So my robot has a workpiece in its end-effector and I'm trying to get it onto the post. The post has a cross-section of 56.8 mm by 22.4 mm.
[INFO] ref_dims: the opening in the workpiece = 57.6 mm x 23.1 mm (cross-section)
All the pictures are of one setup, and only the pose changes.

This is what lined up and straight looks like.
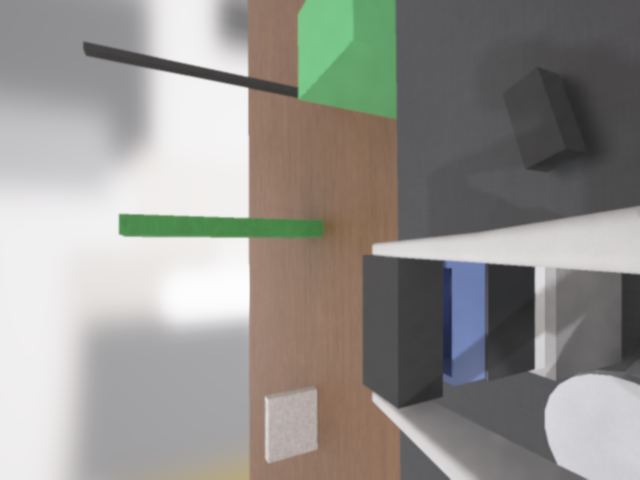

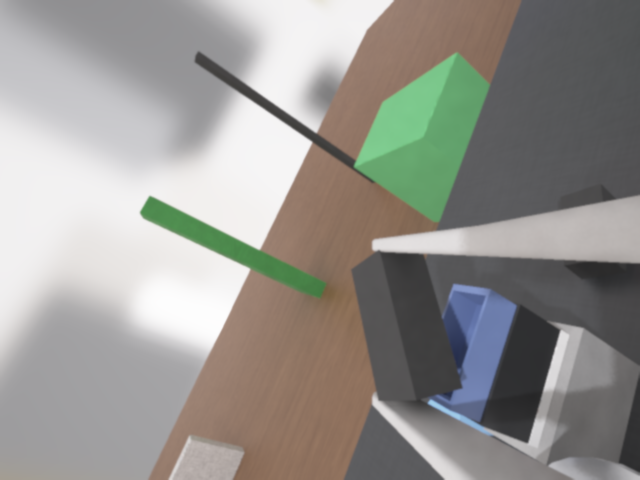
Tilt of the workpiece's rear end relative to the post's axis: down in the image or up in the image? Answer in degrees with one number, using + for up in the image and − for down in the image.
-26
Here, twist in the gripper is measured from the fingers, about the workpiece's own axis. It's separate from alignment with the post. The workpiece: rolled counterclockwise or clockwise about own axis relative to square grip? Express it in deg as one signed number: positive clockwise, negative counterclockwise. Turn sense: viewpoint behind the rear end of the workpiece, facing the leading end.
-23
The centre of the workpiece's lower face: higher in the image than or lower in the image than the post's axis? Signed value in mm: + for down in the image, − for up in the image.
-2.6
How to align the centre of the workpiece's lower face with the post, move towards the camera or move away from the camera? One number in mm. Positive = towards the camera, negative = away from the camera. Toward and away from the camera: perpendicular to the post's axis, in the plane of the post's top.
5.3
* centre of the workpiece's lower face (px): [422, 319]
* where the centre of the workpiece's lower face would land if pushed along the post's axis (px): [446, 332]

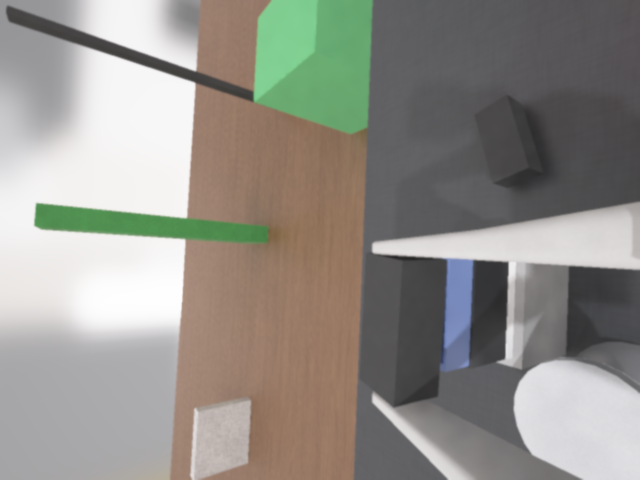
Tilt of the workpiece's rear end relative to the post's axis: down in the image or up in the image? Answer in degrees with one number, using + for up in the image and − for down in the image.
-1
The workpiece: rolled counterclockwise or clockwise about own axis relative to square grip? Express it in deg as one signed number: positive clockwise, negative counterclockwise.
5
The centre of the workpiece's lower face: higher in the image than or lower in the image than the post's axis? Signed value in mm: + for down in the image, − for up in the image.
4.6
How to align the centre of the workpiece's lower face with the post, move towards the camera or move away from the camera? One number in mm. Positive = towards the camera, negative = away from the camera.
-6.8
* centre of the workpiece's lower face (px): [422, 320]
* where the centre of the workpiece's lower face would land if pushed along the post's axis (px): [441, 318]

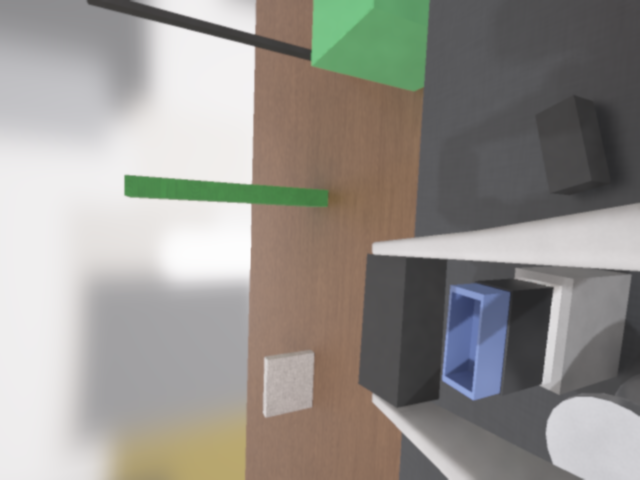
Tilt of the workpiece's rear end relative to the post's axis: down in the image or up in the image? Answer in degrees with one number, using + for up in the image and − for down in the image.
3
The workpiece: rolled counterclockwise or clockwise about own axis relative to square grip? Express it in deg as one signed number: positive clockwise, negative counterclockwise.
0
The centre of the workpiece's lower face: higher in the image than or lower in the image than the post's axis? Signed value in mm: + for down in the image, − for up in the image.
-11.7
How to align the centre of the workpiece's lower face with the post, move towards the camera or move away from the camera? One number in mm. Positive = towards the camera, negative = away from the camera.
-14.2
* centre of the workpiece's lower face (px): [421, 322]
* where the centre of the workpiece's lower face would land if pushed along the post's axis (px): [476, 315]

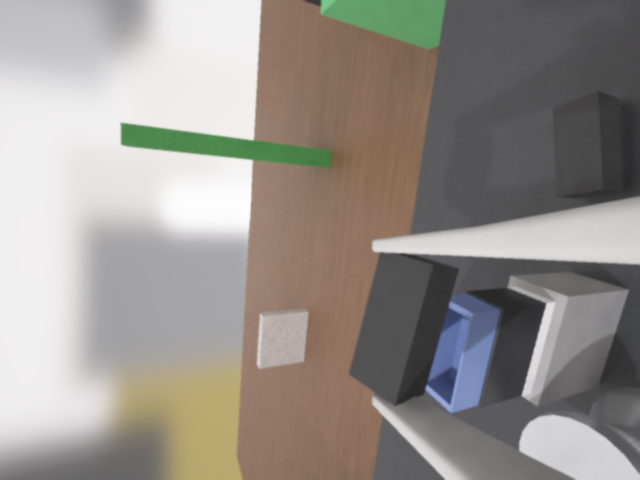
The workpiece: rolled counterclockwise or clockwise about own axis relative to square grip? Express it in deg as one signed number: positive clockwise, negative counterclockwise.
13
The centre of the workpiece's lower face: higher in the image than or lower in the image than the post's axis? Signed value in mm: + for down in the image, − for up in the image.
-17.7
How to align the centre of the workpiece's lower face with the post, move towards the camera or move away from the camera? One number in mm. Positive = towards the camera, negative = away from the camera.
-13.2
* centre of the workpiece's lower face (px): [416, 321]
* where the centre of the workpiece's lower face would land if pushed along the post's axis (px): [454, 316]

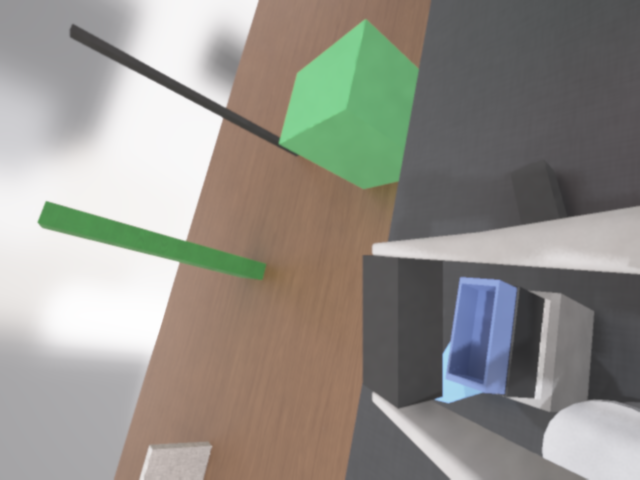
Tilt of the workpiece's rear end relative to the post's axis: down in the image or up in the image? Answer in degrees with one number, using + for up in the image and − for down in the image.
-17
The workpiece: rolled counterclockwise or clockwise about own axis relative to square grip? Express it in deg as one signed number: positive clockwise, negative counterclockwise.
0
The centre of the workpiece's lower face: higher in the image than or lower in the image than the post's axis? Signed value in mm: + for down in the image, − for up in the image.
1.2
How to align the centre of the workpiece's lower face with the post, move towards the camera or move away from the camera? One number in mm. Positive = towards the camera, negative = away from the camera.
2.6
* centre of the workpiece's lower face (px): [422, 320]
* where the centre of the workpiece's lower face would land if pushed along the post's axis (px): [466, 331]

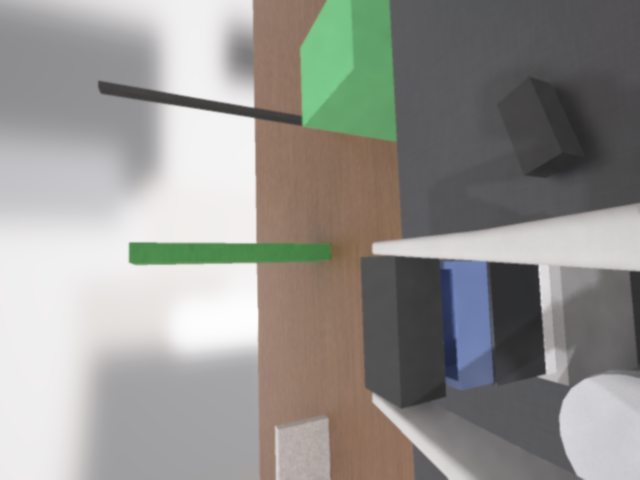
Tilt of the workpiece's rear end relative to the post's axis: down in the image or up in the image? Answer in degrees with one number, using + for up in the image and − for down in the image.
-1
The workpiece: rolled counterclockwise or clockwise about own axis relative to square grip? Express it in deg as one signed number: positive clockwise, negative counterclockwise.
-4
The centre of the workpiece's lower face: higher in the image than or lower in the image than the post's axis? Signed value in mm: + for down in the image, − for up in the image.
-1.4
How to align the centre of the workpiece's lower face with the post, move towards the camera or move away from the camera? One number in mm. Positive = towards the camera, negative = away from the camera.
2.2
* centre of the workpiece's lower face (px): [422, 320]
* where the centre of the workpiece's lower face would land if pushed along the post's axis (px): [435, 318]
